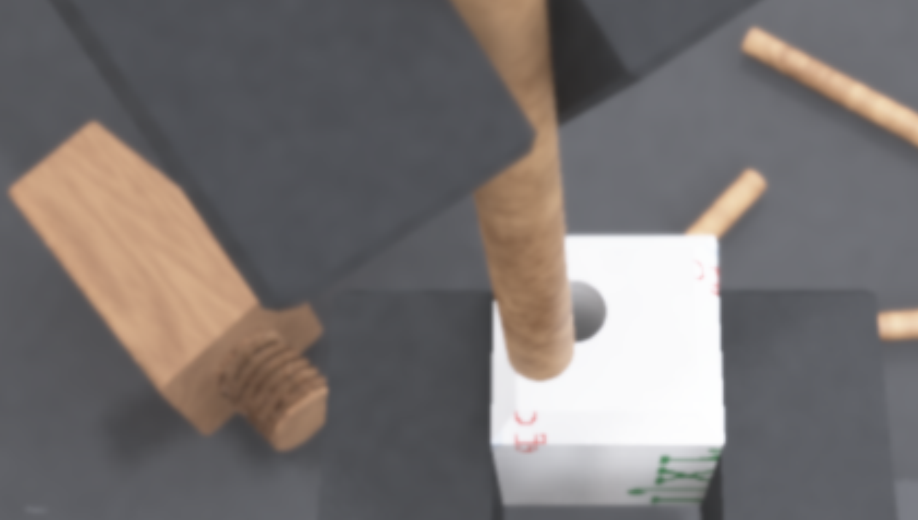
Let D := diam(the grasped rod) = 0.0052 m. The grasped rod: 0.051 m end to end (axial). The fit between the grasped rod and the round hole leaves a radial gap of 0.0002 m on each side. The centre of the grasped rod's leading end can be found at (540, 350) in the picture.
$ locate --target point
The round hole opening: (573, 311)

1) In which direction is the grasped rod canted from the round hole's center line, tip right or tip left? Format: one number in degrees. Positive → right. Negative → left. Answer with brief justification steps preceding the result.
Tip at (540, 350)
30 mm back along its center line: (511, 150)
If it were straight, that would be at (529, 171)
The difference has a component of 17.5 px left
At about 17.7 px/mm, that's 17.5 / 17.7 = 1.0 mm
Its back end leans asin(1.0 / 30) = 2° that way, so its tip points right
So: 2

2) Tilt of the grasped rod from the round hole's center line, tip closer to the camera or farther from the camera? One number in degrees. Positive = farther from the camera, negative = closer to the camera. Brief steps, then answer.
If it were straight, the grasped rod would be seen about 20° from end-on
It's seen about 22° from end-on
Its back end leans 22 - 20 = 2° farther from the camera, so its tip points closer to the camera
So: -2

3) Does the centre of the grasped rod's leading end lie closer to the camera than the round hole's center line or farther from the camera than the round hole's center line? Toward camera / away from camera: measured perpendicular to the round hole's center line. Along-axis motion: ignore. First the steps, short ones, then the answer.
Tip at (540, 350), round hole at (573, 311)
Gap along the axis ≈ 4.5 mm
Pushed straight in, it lands at (541, 369)
Its miss has a component of 57.0 px closer to the camera
Scale that way ≈ 11.76 px/mm
Offset = 57.0 / 11.76 = 4.8 mm
So: closer
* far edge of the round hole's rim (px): (571, 279)
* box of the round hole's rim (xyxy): [538, 279, 607, 343]
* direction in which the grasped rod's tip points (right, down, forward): [0.03, 0.40, 0.92]
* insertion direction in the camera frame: [0.00, 0.36, 0.93]
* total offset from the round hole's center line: 5.5 mm
